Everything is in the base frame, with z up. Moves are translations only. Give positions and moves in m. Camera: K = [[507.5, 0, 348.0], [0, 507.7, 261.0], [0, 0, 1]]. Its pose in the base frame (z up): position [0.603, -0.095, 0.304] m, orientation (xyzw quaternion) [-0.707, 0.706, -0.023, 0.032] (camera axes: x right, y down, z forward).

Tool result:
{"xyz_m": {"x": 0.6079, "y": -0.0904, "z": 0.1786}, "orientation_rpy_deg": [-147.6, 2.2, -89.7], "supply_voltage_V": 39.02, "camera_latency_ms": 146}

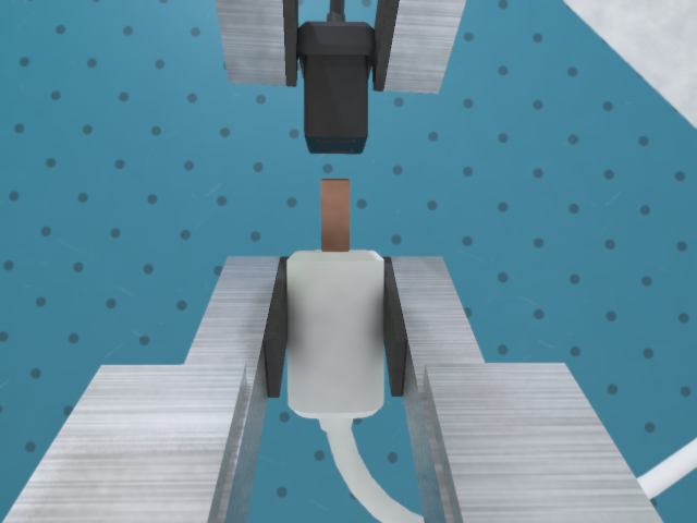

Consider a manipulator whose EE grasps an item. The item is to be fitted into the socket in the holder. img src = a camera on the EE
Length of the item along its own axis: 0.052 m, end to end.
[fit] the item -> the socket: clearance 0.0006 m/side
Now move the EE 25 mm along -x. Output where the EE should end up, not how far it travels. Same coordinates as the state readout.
{"x": 0.5829, "y": -0.0904, "z": 0.1786}
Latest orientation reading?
[-147.6, 2.2, -89.7]
